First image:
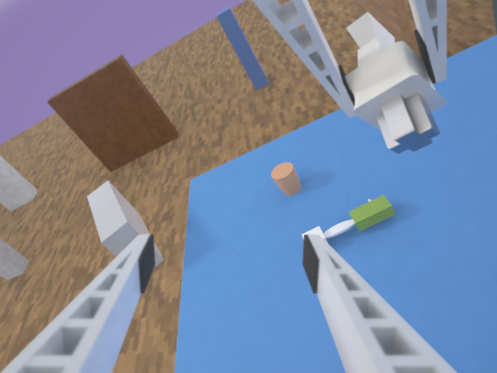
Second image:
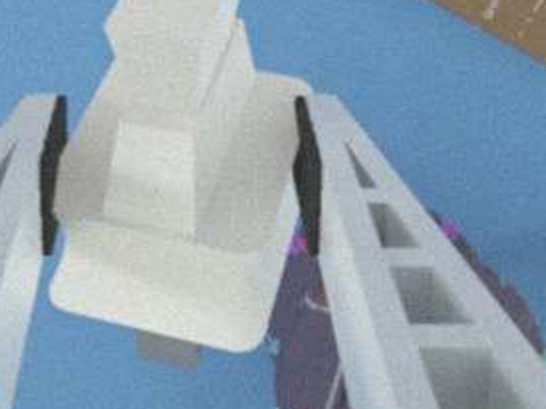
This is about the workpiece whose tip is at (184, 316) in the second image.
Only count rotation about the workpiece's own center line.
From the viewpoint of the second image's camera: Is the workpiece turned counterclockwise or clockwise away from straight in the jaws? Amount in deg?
16° clockwise
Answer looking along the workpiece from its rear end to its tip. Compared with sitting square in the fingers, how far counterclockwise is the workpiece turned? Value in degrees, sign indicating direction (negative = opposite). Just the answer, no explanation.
-16
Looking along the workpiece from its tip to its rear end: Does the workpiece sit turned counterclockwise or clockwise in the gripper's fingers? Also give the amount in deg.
16° counterclockwise
